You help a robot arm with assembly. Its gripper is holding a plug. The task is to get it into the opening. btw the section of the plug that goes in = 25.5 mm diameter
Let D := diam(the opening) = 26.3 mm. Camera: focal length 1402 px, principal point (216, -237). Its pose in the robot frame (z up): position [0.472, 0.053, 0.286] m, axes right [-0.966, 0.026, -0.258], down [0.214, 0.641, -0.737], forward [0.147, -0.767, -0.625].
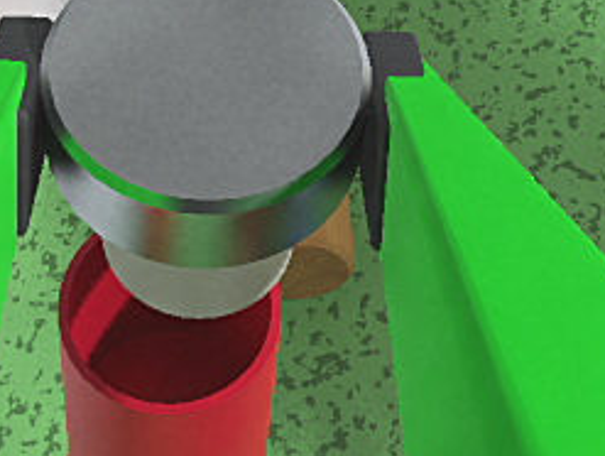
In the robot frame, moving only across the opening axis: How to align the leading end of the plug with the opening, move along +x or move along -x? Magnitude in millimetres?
3.2 mm +x
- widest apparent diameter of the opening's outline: 204 px
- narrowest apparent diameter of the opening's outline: 190 px
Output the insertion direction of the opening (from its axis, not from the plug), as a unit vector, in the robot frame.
[0.29, 0.00, -0.96]
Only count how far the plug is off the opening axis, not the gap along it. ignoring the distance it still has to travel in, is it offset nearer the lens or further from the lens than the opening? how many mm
further from the lens, 1.2 mm
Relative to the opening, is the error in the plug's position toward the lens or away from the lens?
Away from the lens
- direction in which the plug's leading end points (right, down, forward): [-0.04, 0.76, 0.64]
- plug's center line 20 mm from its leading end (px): (203, 129)
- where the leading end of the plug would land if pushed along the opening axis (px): (195, 295)
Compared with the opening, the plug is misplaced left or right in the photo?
Right
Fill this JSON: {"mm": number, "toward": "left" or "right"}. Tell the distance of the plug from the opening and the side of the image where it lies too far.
{"mm": 3.3, "toward": "right"}
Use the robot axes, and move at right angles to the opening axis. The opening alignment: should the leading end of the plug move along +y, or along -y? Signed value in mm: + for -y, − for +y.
-1.0
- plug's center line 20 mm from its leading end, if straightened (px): (202, 127)
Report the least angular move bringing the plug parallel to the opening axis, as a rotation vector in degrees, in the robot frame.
[1, 0, 0]
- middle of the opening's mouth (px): (169, 303)
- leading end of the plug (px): (198, 227)
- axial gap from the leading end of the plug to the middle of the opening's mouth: 15.8 mm
